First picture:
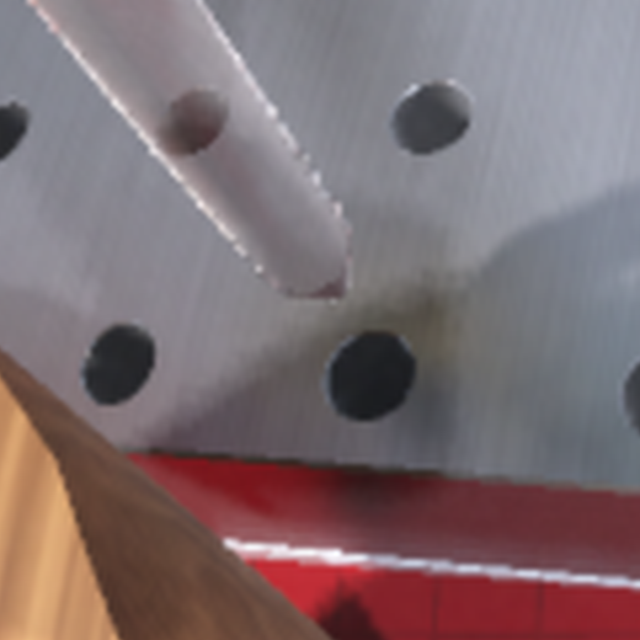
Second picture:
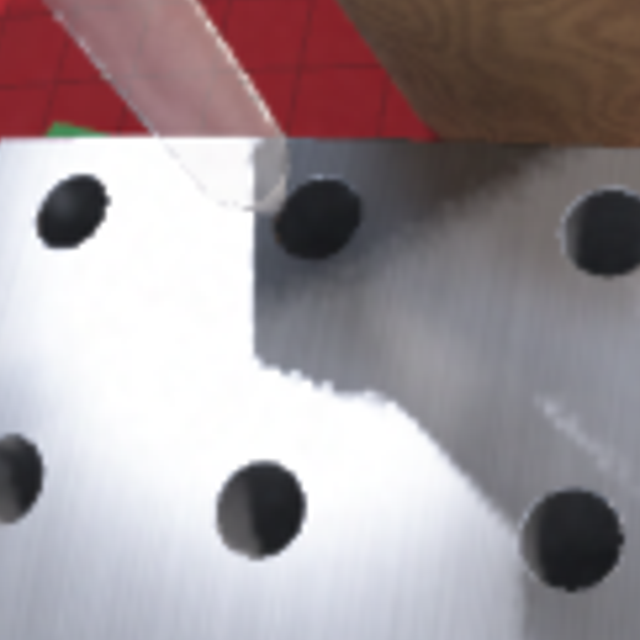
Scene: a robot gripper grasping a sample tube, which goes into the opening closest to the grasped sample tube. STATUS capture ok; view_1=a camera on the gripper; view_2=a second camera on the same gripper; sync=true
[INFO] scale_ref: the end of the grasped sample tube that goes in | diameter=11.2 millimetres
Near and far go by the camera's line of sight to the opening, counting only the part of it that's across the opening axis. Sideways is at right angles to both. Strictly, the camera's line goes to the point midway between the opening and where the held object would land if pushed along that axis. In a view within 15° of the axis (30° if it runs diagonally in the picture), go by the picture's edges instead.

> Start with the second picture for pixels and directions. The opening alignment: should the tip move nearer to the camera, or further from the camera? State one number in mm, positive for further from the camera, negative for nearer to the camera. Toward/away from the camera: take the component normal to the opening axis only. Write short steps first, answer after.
The second picture: tip at (273, 203), opening at (317, 217)
The first picture: tip at (337, 289), opening at (369, 375)
Let g be the gap along the axis, d the offset away from the second picture's camera, and s the offset to the right in the second picture
s ≈ -3.4 mm
In the second picture it looks 4.5 mm out along the axis: 0.54 g + 0.84 d + 0.02 s = 4.5
In the first picture it looks 10.2 mm out along the axis: 0.5 g - 0.86 d + 0.07 s = 10.2
Solving: g = 14.4 mm, d = -3.8 mm
Final answer: 3.8

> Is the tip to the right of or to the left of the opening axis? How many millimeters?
Left, 3.4 mm
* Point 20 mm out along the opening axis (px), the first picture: (311, 308)
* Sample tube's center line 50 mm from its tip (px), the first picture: (143, 33)
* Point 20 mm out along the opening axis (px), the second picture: (264, 142)
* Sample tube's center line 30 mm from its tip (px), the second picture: (172, 68)
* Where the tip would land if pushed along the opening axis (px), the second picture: (310, 252)
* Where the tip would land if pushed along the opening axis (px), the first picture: (375, 338)
